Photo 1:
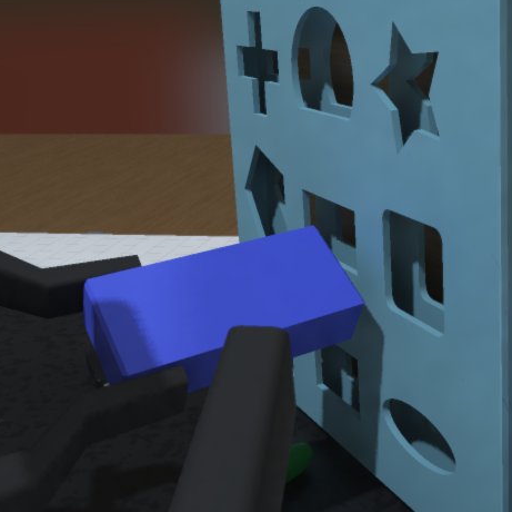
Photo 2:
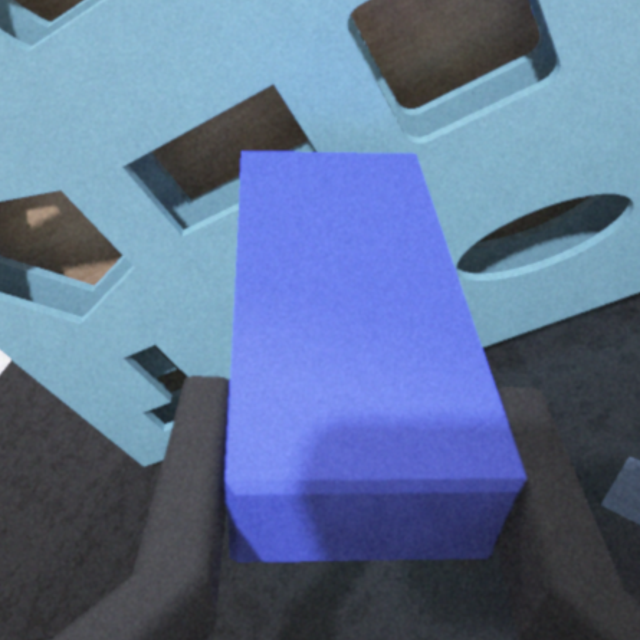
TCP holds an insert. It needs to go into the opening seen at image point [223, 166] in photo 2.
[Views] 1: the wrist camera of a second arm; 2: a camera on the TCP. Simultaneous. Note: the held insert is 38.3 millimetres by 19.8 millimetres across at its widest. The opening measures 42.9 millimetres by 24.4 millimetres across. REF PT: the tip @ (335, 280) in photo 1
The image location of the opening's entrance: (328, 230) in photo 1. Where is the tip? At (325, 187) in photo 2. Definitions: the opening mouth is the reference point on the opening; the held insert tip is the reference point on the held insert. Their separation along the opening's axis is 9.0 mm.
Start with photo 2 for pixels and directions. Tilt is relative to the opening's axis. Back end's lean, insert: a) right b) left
a

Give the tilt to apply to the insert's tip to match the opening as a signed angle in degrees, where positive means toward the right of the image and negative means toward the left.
+3°

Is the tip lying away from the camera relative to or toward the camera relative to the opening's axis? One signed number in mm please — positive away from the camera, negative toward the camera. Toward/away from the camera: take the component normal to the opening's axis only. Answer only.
-2

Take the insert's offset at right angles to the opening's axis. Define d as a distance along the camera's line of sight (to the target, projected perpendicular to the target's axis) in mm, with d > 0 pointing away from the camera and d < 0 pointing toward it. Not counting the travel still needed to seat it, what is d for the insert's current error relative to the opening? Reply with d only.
-2

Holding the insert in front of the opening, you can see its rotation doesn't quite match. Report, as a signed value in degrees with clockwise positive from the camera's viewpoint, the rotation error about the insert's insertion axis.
+32 degrees

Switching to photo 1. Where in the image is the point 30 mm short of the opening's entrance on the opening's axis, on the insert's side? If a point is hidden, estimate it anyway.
(255, 245)

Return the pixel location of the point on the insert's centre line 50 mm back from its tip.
(203, 317)

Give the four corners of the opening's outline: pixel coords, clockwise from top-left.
(302, 188), (354, 211), (357, 275), (305, 247)

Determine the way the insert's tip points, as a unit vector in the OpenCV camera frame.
[0.81, -0.18, 0.56]

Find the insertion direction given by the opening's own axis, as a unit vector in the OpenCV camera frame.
[0.84, -0.15, 0.53]

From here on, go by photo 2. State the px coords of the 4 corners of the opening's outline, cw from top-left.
(122, 166), (273, 83), (326, 166), (182, 236)

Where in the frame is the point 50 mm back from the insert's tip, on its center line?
(346, 348)

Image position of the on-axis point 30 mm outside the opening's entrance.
(210, 243)

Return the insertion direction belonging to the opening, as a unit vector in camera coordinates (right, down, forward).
[0.02, -0.64, 0.77]

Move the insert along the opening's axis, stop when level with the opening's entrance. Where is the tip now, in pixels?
(325, 166)

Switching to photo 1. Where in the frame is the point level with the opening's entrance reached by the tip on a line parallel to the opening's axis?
(356, 275)

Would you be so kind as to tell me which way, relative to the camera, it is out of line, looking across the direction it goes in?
Toward the camera

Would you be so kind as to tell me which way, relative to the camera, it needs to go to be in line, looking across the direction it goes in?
Away from the camera
